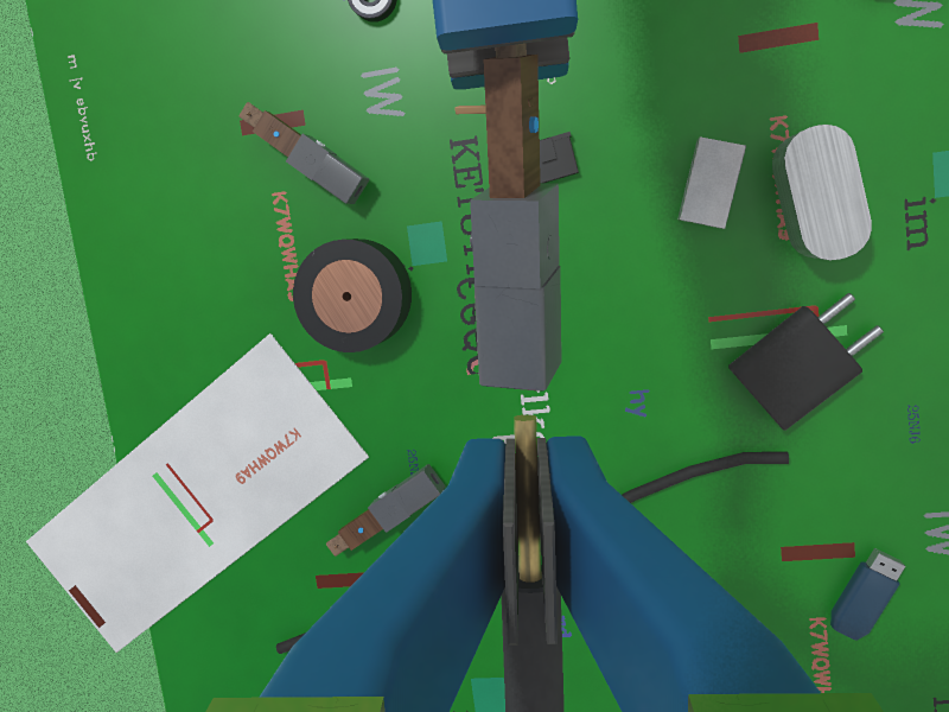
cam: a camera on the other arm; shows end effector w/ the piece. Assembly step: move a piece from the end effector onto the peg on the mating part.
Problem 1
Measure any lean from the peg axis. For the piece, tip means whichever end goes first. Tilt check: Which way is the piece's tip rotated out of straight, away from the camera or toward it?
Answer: The tip is rotated 15° away from the camera.
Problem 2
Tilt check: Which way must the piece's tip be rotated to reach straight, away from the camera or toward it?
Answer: The tip must be rotated 15° toward the camera.
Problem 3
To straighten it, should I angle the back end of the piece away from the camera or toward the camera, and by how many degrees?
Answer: Away from the camera, 15 degrees
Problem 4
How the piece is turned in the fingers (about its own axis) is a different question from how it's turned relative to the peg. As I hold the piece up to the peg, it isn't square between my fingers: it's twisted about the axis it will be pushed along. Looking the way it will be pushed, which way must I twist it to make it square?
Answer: Counterclockwise
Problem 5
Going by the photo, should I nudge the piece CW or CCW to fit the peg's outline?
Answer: Nudge it 15° CCW.
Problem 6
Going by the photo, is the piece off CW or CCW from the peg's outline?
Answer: It's off 15° CW.
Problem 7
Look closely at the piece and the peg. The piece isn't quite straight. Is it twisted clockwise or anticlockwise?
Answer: clockwise
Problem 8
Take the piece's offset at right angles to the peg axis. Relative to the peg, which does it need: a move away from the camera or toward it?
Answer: away
